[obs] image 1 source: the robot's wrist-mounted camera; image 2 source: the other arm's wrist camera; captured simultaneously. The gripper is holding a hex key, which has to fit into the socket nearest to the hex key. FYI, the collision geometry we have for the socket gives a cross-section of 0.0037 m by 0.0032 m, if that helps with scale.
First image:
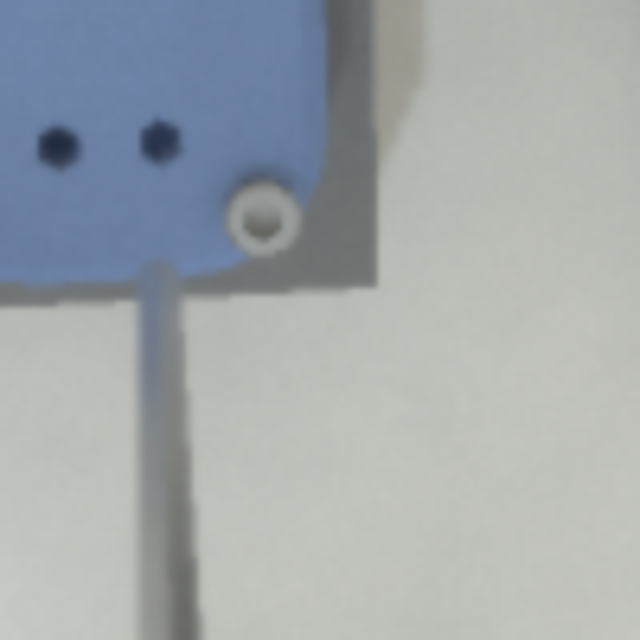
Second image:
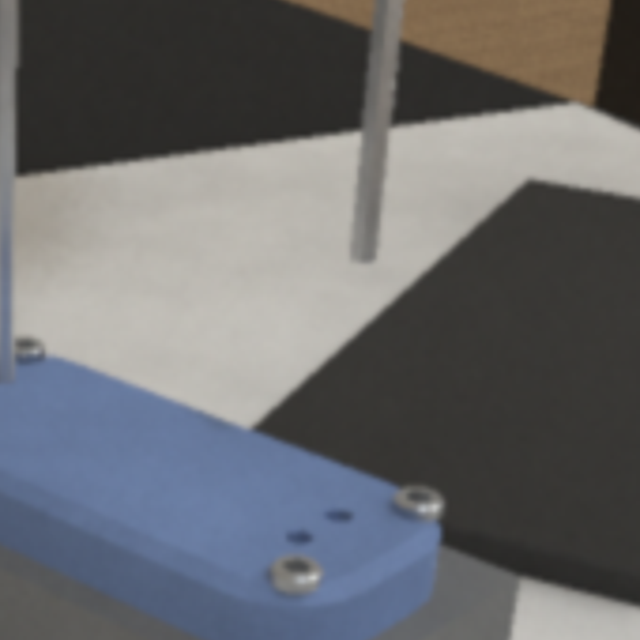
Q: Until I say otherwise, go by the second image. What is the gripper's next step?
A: It's lined up and straight, so push it straight in.

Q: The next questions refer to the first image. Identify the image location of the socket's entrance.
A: (160, 142)

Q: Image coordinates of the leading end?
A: (158, 279)

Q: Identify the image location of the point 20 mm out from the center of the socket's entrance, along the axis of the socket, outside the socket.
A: (163, 219)

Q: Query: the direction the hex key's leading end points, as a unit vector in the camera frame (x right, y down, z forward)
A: [-0.02, -0.44, 0.90]

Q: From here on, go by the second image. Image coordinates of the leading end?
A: (362, 259)

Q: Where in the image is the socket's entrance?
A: (338, 514)

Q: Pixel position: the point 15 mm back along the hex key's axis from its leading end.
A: (376, 128)

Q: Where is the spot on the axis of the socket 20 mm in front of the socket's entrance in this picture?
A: (354, 362)

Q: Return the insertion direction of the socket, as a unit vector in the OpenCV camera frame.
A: [-0.01, 0.85, 0.53]

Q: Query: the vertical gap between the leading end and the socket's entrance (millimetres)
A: 32.8 mm

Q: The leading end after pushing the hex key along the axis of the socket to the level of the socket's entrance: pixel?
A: (336, 515)

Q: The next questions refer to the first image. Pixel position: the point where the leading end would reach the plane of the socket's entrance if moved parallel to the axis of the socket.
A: (154, 143)
